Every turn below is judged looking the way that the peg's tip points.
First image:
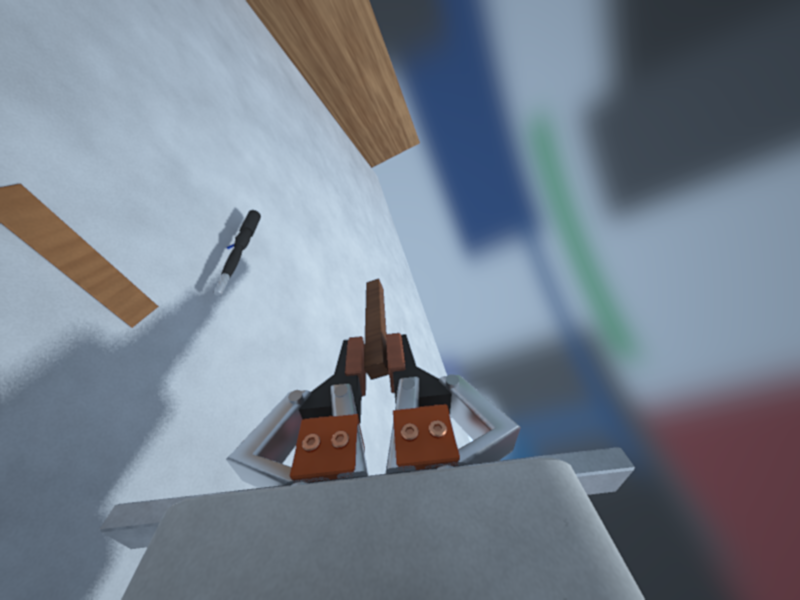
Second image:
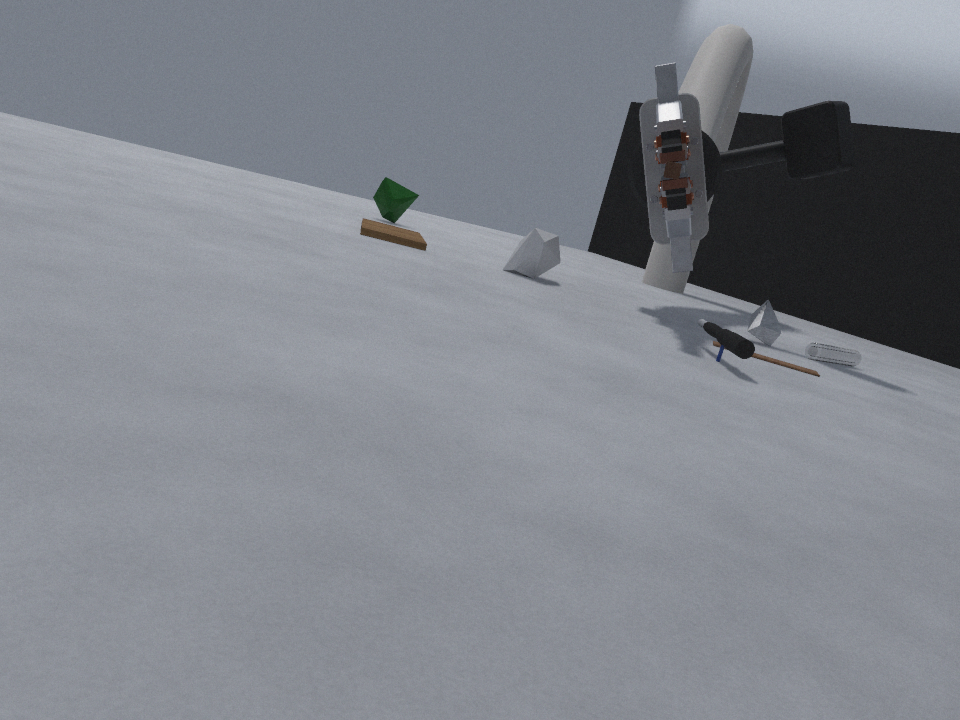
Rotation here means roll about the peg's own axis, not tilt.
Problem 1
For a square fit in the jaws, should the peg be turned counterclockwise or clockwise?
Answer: clockwise

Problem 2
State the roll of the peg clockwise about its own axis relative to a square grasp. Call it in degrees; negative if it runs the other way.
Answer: -16
